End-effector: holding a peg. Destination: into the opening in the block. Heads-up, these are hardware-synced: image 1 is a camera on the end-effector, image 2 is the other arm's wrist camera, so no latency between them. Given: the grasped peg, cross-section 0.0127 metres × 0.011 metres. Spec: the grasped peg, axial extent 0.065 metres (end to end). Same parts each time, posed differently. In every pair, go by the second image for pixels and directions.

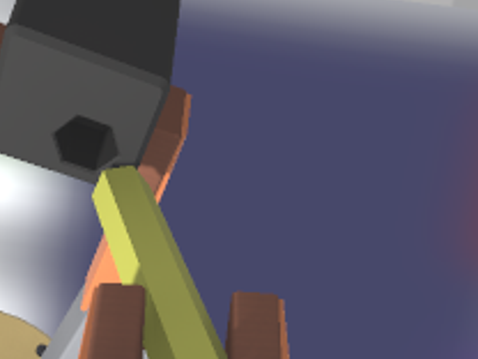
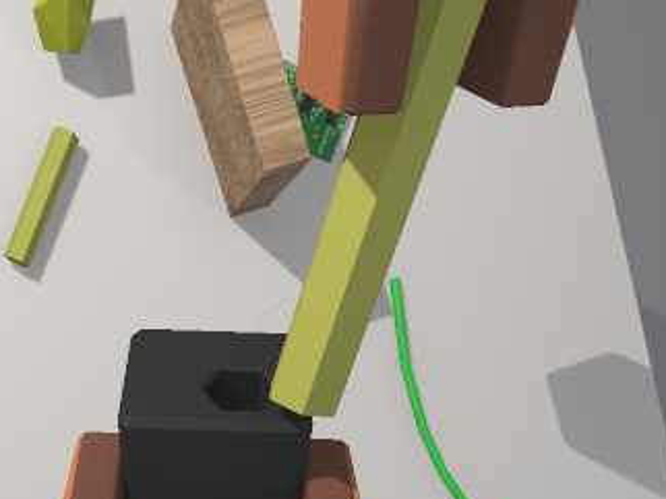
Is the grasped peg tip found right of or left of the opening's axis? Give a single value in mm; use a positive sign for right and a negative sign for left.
+10.3
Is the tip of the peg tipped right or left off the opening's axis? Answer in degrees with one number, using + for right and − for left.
-12
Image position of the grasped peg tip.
[301, 401]
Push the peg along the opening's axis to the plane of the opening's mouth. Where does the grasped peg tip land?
[300, 412]

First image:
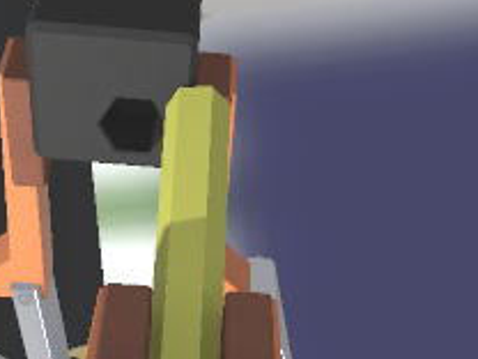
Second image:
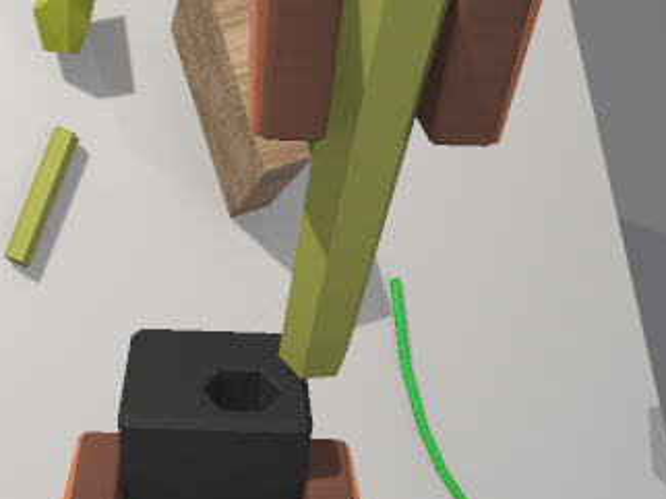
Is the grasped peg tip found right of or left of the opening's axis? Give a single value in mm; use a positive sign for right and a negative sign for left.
+11.7
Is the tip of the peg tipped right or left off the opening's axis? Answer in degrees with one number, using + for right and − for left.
-2
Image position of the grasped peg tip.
[313, 352]
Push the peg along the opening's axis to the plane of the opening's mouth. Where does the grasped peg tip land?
[311, 366]

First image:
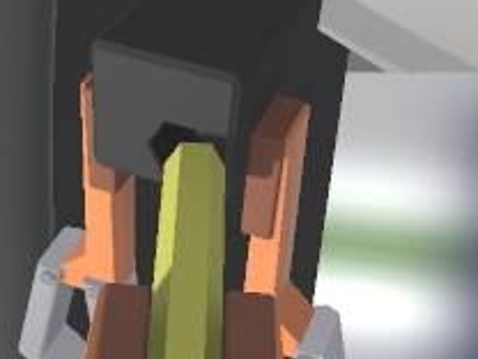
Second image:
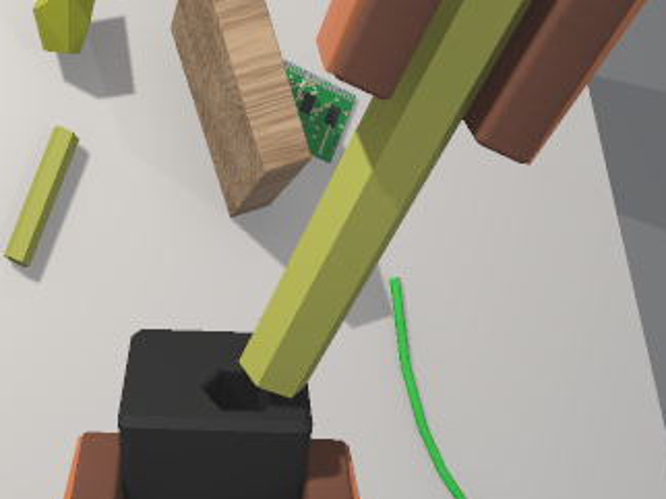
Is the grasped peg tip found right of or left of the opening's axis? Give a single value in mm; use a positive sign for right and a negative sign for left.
+5.0
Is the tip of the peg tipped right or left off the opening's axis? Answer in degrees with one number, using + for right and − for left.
-20
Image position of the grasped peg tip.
[272, 373]
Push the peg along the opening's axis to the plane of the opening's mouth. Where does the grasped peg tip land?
[271, 388]

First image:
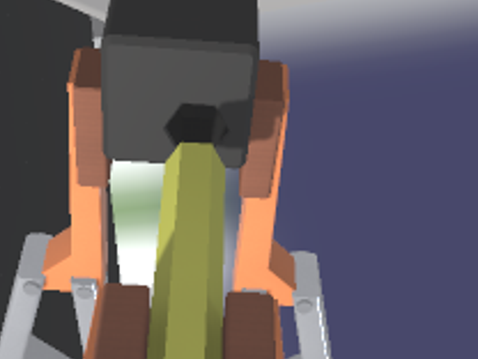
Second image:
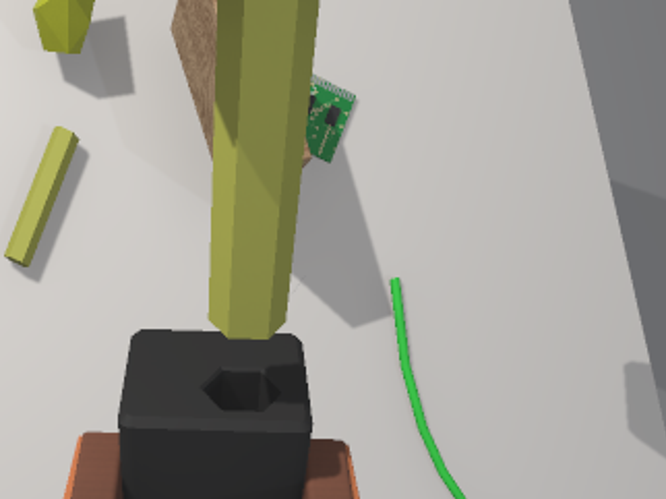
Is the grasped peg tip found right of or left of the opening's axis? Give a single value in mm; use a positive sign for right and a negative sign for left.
0.0
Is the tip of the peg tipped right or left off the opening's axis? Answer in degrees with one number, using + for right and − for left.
0
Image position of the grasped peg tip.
[247, 320]
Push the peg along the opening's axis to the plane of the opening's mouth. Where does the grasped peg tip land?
[242, 388]

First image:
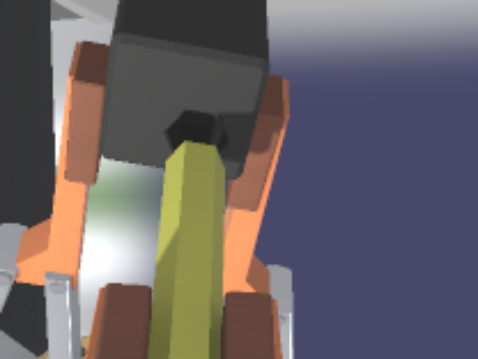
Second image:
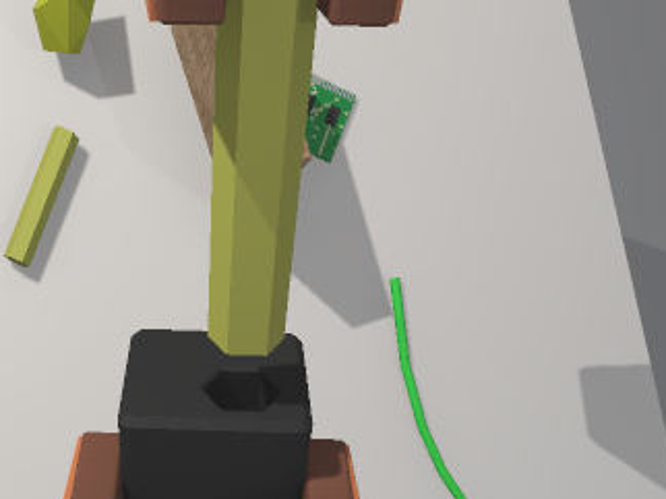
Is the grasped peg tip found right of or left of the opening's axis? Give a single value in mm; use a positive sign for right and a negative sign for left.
0.0
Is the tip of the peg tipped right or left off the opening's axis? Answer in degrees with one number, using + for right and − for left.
0
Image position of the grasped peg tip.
[246, 336]
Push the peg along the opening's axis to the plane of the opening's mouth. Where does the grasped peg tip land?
[242, 388]
